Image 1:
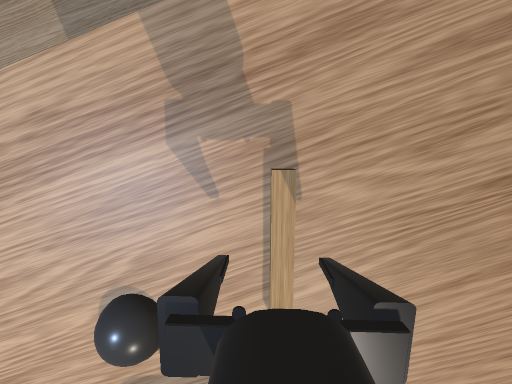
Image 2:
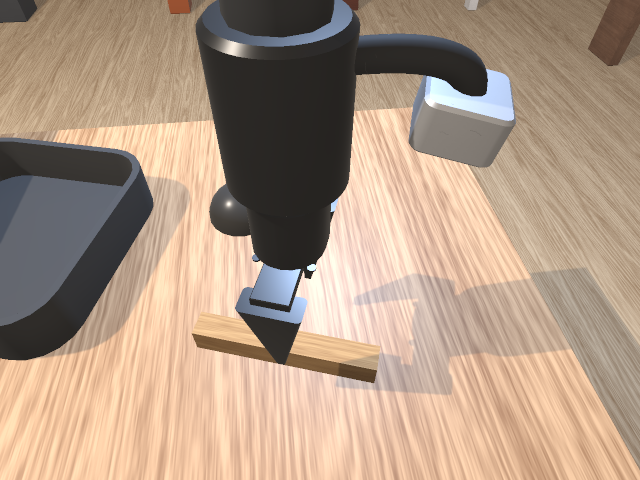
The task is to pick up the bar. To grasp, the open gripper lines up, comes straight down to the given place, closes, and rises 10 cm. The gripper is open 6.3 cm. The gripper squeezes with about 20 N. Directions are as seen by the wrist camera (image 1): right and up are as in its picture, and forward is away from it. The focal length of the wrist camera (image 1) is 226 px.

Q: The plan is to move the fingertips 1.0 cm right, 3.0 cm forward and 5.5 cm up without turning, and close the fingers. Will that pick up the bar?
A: Yes.

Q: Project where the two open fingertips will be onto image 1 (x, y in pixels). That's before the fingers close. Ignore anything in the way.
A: (245, 182) and (320, 184)

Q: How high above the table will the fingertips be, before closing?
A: 0.7 cm
